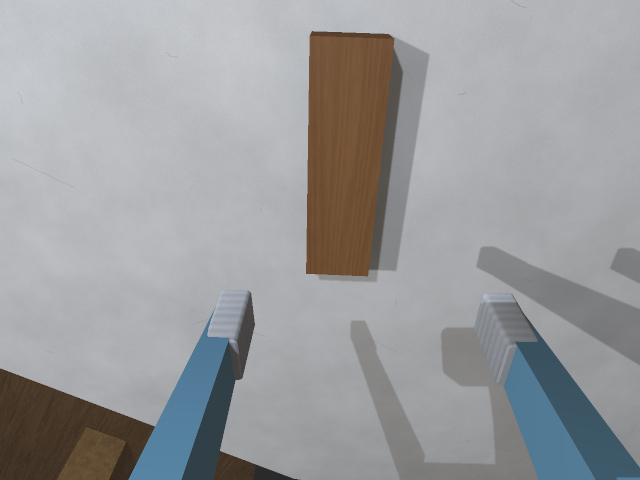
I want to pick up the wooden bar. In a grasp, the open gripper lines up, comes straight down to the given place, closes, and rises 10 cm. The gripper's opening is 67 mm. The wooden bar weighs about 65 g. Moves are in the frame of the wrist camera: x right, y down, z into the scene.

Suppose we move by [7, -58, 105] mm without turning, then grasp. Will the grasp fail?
No.

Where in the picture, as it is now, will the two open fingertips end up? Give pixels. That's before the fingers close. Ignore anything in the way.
[295, 172] and [417, 173]

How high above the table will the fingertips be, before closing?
10 mm

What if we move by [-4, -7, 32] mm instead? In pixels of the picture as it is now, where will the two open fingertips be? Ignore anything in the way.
[255, 277] and [434, 279]

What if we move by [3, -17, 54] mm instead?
[281, 247] and [437, 248]

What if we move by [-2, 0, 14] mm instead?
[253, 301] and [454, 304]

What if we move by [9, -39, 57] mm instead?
[295, 197] and [449, 198]
